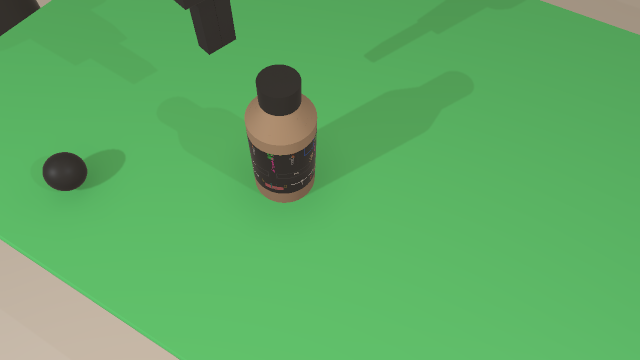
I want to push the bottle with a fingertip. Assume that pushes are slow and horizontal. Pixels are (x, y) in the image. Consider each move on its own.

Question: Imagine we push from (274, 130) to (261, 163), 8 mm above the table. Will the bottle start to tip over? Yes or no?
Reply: No

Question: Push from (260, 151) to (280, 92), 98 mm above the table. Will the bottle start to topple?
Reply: Yes

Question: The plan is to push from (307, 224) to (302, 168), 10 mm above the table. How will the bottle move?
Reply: It slides along, and stays upright.
